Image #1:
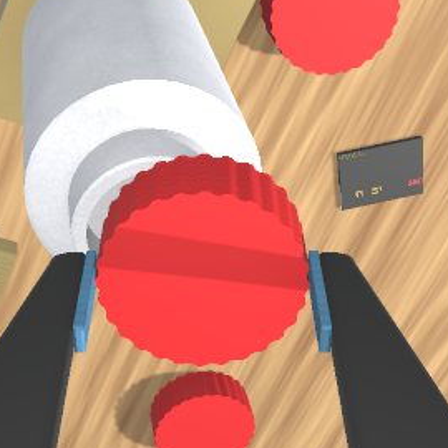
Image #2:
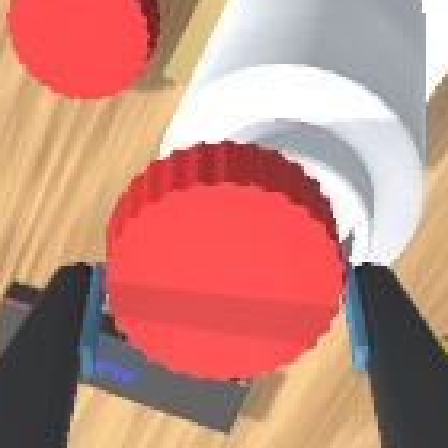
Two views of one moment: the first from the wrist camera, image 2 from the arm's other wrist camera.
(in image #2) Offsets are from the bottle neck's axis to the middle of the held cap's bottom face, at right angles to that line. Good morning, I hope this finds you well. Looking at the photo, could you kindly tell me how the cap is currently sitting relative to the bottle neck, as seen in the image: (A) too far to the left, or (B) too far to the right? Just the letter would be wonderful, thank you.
A

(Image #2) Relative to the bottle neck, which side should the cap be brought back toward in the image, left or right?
Right

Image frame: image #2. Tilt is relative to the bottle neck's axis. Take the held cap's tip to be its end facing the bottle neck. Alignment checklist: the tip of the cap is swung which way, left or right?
left
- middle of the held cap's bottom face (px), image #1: (202, 242)
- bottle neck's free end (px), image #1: (154, 231)
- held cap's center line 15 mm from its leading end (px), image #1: (202, 284)
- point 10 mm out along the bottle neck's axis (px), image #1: (160, 257)
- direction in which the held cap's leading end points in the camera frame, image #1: [0.00, -0.55, 0.83]
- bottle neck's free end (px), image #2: (277, 235)
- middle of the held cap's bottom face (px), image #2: (223, 241)
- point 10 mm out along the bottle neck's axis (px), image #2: (270, 264)
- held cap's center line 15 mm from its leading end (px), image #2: (223, 287)
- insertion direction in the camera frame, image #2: [0.16, -0.54, 0.82]
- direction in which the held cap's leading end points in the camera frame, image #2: [0.00, -0.55, 0.83]
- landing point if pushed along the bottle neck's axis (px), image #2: (228, 227)
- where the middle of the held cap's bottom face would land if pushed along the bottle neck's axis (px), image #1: (198, 230)

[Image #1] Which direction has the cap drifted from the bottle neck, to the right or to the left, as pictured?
It has drifted to the right.

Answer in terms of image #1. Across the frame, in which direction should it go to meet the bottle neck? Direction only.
left
